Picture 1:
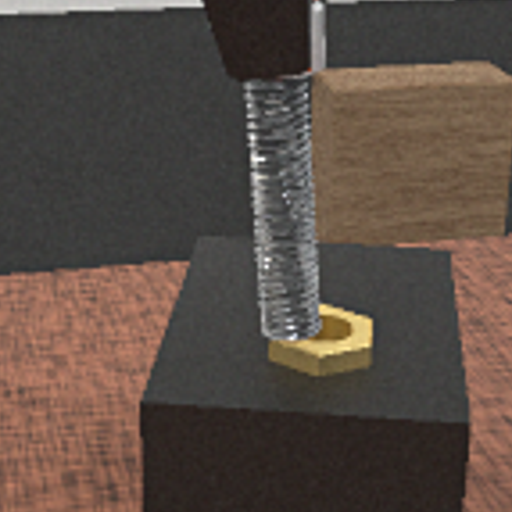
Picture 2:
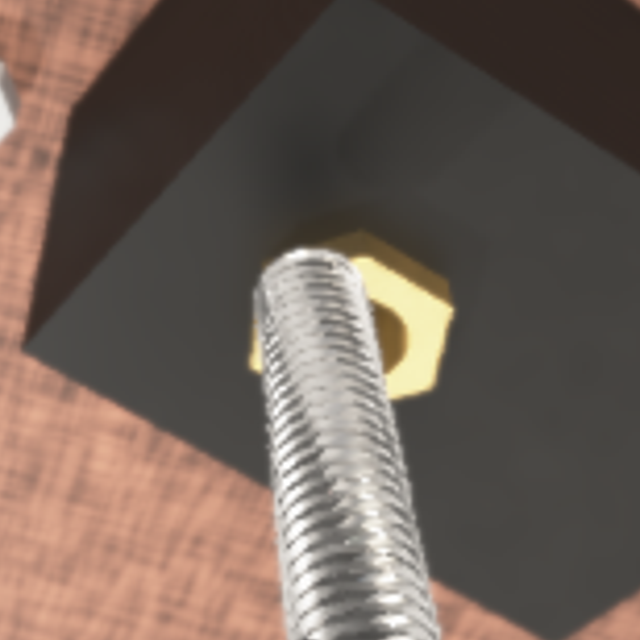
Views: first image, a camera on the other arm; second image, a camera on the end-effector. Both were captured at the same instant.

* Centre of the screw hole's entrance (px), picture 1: (321, 328)
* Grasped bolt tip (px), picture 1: (291, 330)
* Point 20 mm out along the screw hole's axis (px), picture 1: (325, 239)
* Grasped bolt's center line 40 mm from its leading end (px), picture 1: (279, 138)
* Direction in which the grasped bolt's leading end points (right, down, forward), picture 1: [0.07, 0.93, 0.37]
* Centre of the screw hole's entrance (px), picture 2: (349, 340)
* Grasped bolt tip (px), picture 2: (309, 291)
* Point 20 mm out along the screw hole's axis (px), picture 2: (360, 478)
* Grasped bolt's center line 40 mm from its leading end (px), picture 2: (355, 593)
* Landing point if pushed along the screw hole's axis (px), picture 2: (308, 266)
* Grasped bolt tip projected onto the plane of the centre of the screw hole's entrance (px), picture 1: (290, 348)
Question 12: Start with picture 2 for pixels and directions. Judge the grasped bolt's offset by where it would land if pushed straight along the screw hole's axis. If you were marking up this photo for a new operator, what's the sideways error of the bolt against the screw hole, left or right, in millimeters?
Left, 3.9 mm
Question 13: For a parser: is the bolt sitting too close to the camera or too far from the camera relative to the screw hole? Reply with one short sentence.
It is too close to the camera.
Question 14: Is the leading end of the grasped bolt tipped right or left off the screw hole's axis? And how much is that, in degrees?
Left, 4 degrees
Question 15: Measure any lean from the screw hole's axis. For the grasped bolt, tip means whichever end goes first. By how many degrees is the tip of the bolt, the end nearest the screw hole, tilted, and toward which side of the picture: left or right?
4° to the left
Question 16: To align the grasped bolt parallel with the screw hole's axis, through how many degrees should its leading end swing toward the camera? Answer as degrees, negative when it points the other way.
+3
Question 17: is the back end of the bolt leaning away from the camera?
no
